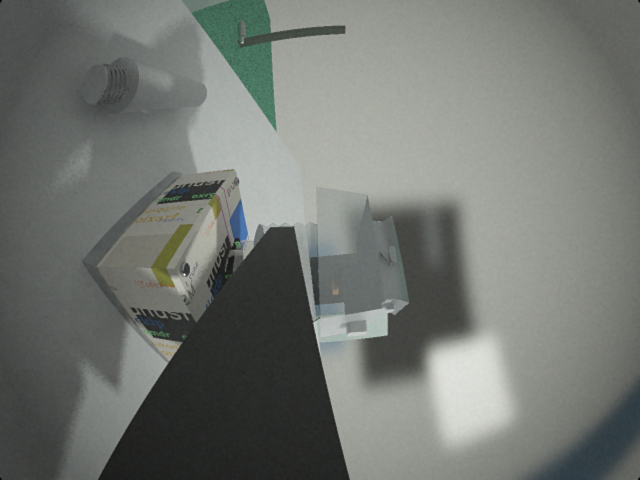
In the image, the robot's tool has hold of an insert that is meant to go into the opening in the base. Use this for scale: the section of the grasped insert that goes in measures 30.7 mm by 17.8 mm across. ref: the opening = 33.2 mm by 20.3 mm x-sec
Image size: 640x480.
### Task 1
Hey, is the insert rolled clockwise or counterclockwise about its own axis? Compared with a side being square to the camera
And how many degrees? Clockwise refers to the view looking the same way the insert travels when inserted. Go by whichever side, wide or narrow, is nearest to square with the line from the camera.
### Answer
23.2° clockwise
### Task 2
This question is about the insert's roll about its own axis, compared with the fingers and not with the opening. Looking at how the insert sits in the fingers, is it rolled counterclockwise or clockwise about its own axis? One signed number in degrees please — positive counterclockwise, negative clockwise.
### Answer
24.0
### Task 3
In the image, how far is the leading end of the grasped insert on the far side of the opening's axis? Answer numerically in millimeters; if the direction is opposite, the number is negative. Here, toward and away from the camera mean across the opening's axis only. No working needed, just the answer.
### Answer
-7.6
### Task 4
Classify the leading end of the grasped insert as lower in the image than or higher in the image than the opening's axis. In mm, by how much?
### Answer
3.2 mm lower
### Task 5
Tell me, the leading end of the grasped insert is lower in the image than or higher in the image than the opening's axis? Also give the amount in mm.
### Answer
3.2 mm lower
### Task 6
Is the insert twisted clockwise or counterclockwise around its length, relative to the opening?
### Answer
Counterclockwise
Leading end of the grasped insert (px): [239, 270]
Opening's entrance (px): [235, 264]
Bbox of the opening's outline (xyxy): [225, 237, 243, 292]
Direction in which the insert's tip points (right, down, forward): [-1.00, 0.03, -0.02]
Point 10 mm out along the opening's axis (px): [253, 264]
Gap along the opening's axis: 4.5 mm
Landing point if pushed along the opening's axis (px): [230, 270]
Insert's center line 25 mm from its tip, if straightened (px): [289, 269]
